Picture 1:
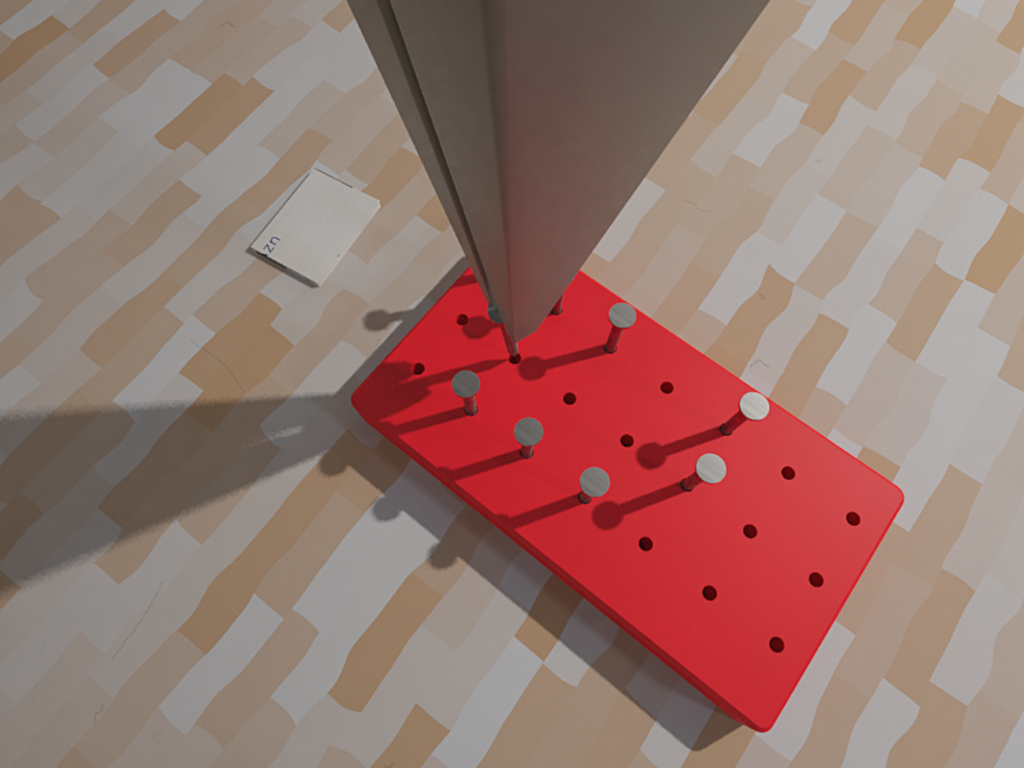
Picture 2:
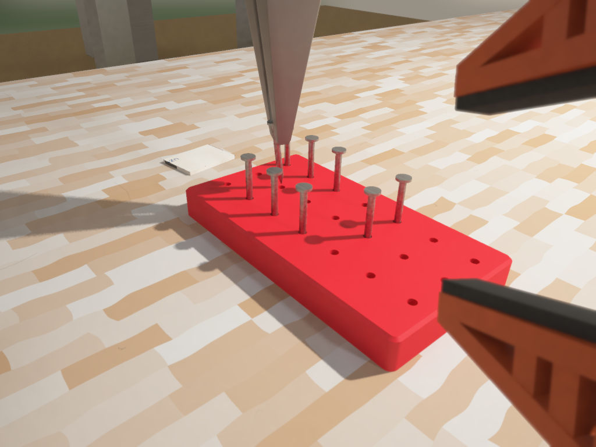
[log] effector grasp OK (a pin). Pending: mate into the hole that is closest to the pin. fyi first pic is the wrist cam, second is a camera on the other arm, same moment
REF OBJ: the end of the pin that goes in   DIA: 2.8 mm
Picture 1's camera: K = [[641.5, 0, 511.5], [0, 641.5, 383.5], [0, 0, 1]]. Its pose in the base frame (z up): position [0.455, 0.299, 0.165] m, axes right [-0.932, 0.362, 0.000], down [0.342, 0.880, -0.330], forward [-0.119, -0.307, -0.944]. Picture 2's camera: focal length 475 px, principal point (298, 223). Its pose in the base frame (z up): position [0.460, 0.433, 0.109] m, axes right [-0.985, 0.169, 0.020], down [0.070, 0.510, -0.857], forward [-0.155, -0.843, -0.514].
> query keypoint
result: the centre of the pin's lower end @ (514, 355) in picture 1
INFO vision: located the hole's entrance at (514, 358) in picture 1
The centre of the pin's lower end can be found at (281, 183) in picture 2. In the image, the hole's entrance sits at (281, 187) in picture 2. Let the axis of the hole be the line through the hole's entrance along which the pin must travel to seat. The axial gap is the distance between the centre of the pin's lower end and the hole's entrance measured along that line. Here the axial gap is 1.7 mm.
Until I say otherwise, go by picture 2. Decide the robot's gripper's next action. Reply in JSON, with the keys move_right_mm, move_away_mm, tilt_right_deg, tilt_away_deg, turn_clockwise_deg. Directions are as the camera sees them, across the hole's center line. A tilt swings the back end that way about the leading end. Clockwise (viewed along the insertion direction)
{"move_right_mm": 0.0, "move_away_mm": -0.1, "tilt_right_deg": 6, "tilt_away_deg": 1, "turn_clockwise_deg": 0}
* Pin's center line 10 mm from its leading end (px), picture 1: (510, 341)
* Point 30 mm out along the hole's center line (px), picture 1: (515, 305)
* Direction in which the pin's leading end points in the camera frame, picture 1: [0.09, 0.28, 0.95]
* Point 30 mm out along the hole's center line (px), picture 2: (281, 122)
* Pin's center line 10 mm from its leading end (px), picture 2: (279, 163)
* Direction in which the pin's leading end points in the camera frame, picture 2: [0.08, 0.84, 0.54]
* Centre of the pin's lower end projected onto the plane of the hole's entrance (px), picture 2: (281, 187)
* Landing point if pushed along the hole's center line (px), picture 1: (514, 357)
